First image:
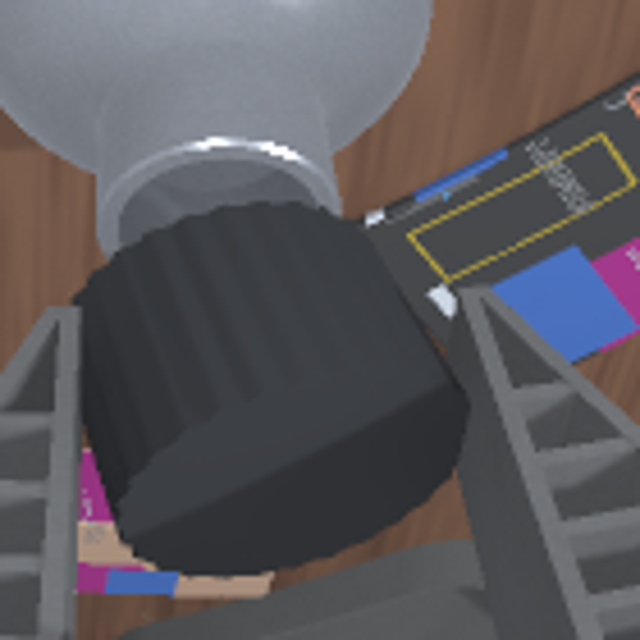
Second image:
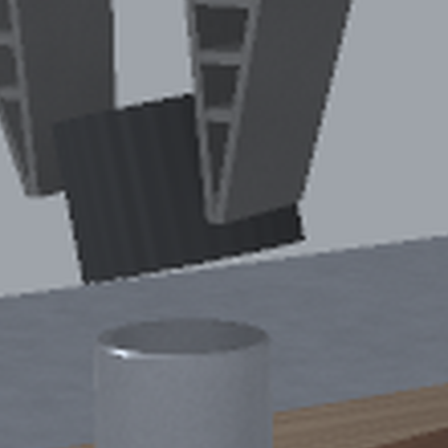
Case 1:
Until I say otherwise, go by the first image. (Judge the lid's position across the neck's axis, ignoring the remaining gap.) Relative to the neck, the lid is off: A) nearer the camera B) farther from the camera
B
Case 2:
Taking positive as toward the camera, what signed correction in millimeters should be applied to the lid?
+3 mm
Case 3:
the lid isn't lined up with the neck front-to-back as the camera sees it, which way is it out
back, away from the camera
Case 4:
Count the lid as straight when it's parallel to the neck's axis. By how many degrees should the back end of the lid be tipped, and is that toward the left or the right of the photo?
13°, toward the left.
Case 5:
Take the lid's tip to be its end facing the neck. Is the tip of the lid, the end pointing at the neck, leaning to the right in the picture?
No
